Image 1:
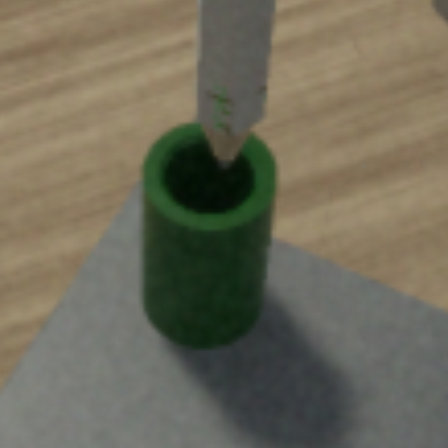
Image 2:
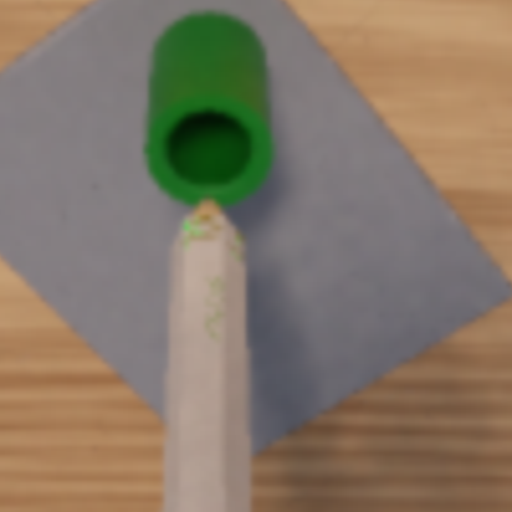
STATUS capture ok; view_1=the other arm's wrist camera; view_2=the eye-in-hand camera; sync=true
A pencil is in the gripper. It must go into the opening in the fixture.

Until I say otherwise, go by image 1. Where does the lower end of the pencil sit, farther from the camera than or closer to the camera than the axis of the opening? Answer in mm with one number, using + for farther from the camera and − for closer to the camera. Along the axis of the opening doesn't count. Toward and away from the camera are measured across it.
-4
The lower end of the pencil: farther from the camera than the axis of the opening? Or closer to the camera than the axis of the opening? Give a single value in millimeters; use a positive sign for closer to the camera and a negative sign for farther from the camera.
4
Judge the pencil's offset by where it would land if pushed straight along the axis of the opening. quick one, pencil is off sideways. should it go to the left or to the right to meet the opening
to the left
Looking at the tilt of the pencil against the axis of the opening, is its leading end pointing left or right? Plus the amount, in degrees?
0 degrees
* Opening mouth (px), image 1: (210, 173)
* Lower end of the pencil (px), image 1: (224, 166)
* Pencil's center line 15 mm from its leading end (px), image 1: (229, 93)
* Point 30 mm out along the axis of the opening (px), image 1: (219, 26)
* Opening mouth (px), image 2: (209, 152)
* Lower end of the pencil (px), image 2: (208, 200)
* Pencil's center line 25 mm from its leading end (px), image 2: (207, 289)
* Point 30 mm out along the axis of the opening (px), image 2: (209, 255)
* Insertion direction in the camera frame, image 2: [0.00, -0.67, 0.74]
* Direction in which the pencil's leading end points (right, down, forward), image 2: [0.00, -0.67, 0.75]
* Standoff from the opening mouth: 7 mm
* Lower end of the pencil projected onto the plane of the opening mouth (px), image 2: (208, 177)
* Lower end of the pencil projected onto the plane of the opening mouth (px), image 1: (222, 197)
